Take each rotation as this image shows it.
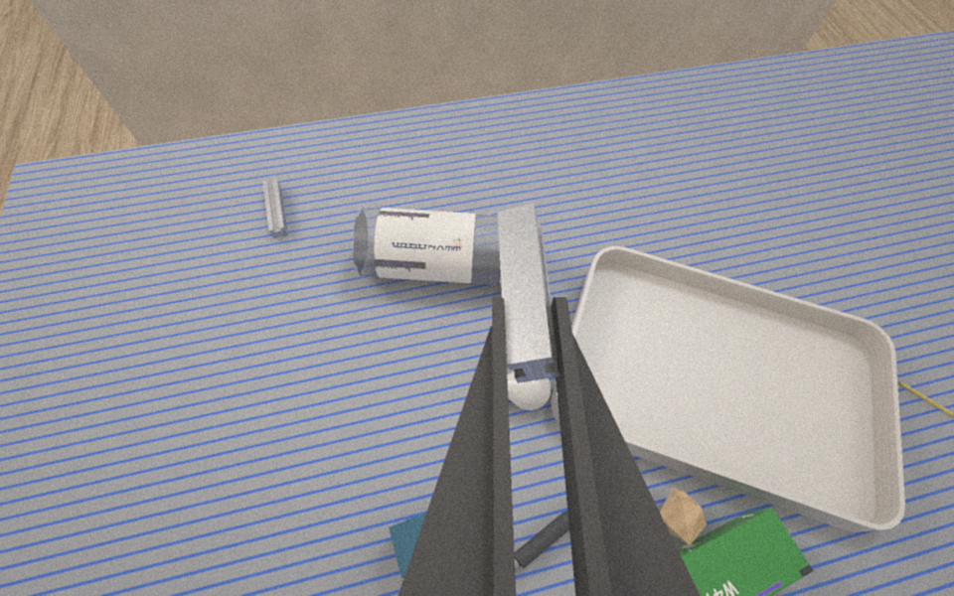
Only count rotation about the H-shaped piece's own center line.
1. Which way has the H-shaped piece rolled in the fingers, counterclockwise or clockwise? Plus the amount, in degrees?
Counterclockwise, 19 deg
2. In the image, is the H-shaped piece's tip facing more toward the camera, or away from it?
Away
